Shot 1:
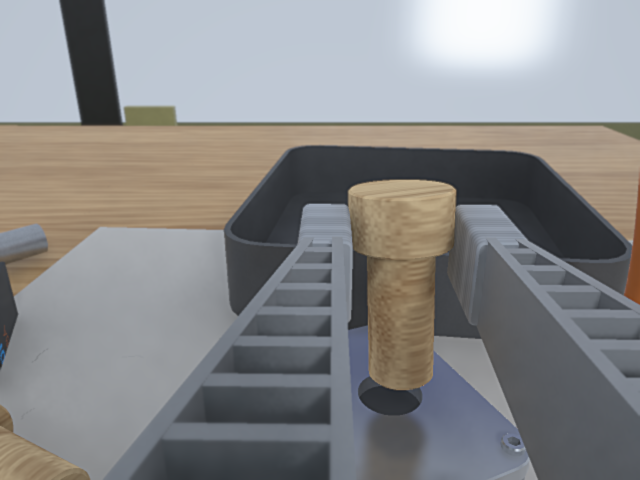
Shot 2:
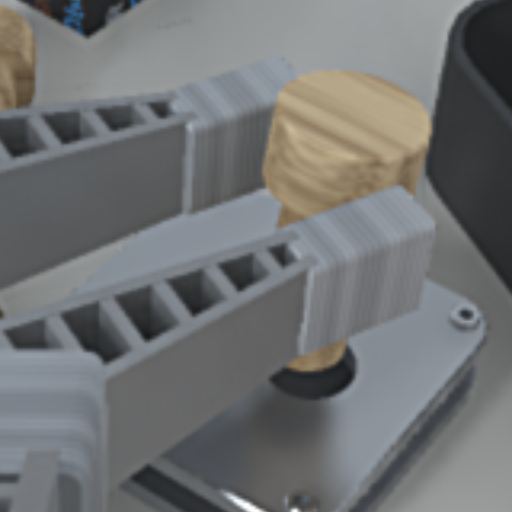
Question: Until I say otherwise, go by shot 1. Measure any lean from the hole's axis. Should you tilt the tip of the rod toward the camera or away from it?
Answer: away
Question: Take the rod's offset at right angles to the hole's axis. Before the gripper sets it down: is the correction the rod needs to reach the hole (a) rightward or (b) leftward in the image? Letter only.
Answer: b
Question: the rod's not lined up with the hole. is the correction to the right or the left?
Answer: to the left
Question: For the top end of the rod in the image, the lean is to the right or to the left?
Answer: left
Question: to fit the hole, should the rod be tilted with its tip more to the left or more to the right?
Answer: left
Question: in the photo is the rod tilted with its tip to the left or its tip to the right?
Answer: right
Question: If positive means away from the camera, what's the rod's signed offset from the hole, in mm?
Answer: -4 mm
